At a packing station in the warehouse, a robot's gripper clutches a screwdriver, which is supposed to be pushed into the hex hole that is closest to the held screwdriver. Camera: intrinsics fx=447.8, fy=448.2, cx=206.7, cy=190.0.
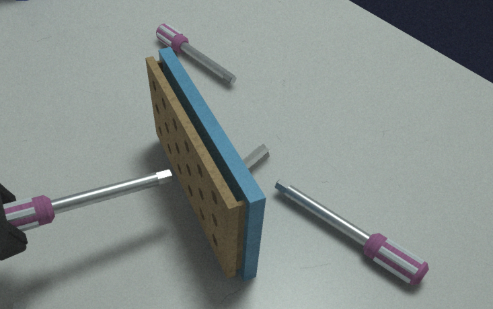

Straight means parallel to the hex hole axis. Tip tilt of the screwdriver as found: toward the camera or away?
As found, the tip is tilted 7° away from the camera.

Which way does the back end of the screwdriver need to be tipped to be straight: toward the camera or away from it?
The back end needs to be tipped away from the camera.

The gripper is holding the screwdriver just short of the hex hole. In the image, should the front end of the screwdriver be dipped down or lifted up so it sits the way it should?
up

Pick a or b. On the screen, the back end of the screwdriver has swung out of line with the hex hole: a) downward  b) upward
b
